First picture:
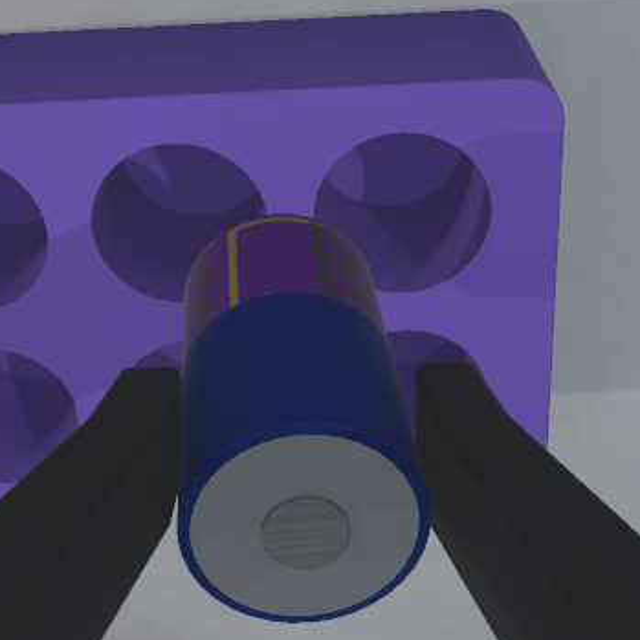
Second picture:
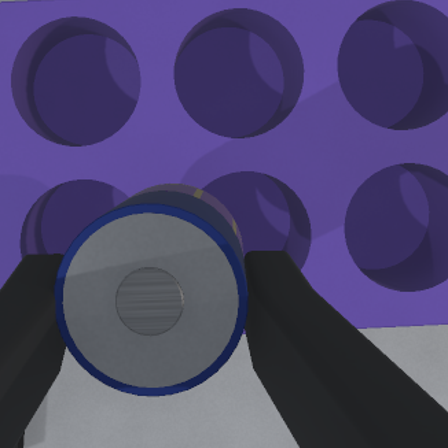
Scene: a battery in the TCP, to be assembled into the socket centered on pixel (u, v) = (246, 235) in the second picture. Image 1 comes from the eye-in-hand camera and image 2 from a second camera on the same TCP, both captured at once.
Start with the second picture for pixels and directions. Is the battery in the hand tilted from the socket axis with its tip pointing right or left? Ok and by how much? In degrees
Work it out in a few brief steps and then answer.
Tip at (172, 252)
50 mm back along its center line: (155, 289)
If it were straight, that would be at (175, 288)
The difference has a component of 19.8 px left
At about 5.55 px/mm, that's 19.8 / 5.55 = 3.6 mm
Its rear end leans asin(3.6 / 50) = 4° that way, so its tip points right
Final answer: right, 4°

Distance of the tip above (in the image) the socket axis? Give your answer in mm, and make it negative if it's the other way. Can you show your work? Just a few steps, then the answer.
Tip at (172, 252), socket at (246, 235)
Gap along the axis ≈ 30.2 mm
Pushed straight in, it lands at (172, 238)
Its miss has a component of 2.7 px down in the image
Scale that way ≈ 3.69 px/mm
Offset = 2.7 / 3.69 = 0.7 mm
Final answer: -0.7

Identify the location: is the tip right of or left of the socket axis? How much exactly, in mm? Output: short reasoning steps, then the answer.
Tip at (172, 252), socket at (246, 235)
Gap along the axis ≈ 30.2 mm
Pushed straight in, it lands at (172, 238)
Its miss has a component of 74.5 px left
Scale that way ≈ 3.71 px/mm
Offset = 74.5 / 3.71 = 20.1 mm
Final answer: left, 20.1 mm
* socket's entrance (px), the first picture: (179, 225)
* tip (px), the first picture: (279, 298)
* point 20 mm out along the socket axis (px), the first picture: (170, 274)
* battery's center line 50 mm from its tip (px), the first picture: (299, 476)
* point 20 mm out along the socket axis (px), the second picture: (253, 244)
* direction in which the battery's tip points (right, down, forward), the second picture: [0.08, -0.04, 1.00]
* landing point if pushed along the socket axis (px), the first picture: (281, 222)

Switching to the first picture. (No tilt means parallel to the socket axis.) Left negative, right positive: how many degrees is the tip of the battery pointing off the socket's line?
-4°

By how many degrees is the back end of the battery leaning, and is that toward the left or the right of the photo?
4°, toward the right.
